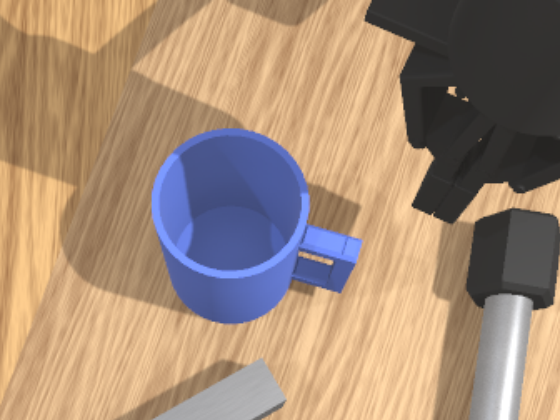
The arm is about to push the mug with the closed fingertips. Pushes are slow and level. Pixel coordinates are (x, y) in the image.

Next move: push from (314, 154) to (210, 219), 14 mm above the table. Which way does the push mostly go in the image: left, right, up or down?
left

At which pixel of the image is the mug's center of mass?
(242, 243)

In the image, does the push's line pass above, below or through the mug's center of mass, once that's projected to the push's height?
Above it

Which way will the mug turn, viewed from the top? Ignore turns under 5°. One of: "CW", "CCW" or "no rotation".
CCW
